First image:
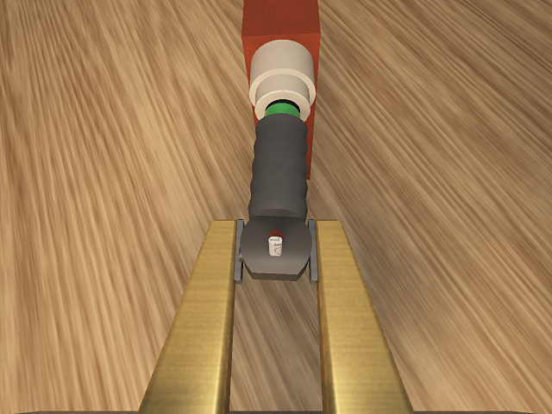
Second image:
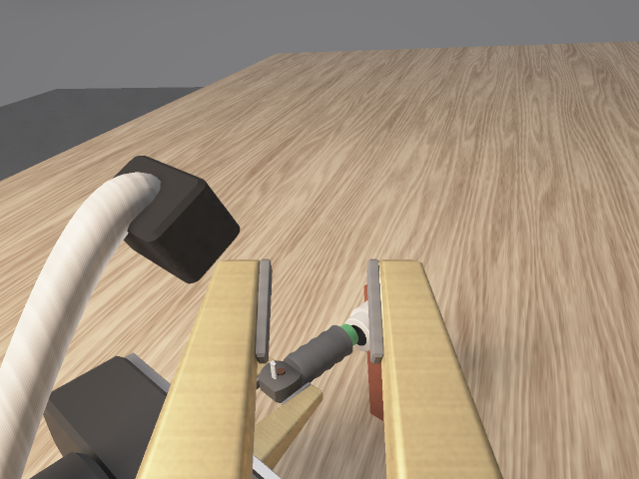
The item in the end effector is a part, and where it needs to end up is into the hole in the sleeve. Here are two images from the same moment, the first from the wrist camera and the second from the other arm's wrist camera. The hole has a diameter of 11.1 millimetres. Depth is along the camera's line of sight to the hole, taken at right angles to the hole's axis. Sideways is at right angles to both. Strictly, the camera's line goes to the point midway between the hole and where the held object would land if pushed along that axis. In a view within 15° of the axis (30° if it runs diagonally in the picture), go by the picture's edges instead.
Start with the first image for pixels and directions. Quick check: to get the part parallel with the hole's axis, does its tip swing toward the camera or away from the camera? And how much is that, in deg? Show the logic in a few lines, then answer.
Tip at (282, 115)
30 mm back along its center line: (278, 203)
If it were straight, that would be at (283, 203)
The difference has a component of 0.5 px away from the camera
At about 1.82 px/mm, that's 0.5 / 1.82 = 0.3 mm
Its rear end leans asin(0.3 / 30) = 1° that way, so its tip points toward the camera
Answer: 1 degree away
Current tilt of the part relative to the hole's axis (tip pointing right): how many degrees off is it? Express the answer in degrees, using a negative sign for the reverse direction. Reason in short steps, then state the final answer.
Tip at (282, 115)
30 mm back along its center line: (278, 203)
If it were straight, that would be at (283, 203)
The difference has a component of 5.1 px left
At about 3.85 px/mm, that's 5.1 / 3.85 = 1.3 mm
Its rear end leans asin(1.3 / 30) = 2° that way, so its tip points right
Answer: 2
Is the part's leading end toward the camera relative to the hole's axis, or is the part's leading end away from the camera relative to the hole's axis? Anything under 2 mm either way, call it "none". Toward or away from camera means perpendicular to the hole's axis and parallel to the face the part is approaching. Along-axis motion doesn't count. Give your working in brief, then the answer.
The first image: tip at (282, 115), hole at (282, 112)
The second image: tip at (350, 333), hole at (357, 335)
Let g be the gap along the axis, d the offset away from the first image's camera, and s the offset to the right in the first image
s ≈ -0.1 mm
In the first image it looks 0.9 mm out along the axis: 0.73 g + 0.68 d = 0.9
In the second image it looks -2.6 mm across the axis (down is positive): 0.65 d + 0.76 s = -2.6
Solving: g = 4.8 mm, d = -3.9 mm
Answer: toward
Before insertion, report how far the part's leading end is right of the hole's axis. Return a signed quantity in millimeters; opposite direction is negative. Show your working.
Tip at (282, 115), hole at (282, 112)
Gap along the axis ≈ 4.9 mm
Pushed straight in, it lands at (282, 103)
Its miss has a component of 0.4 px left
Scale that way ≈ 3.21 px/mm
Offset = 0.4 / 3.21 = 0.1 mm
Answer: -0.1
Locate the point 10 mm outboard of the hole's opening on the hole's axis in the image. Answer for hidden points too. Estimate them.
(282, 137)
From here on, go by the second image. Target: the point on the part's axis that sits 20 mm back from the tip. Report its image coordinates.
(318, 355)
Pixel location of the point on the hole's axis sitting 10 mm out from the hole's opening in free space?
(343, 346)
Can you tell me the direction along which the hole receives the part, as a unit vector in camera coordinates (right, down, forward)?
[0.69, -0.38, 0.62]
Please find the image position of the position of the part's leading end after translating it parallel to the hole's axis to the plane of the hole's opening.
(357, 328)
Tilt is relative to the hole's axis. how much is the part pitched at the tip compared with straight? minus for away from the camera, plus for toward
+2°
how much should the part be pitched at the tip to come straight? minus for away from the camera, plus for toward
-2°
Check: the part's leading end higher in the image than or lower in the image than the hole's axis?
higher
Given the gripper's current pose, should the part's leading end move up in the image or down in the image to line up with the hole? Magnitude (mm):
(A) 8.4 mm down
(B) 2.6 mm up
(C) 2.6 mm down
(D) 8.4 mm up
C
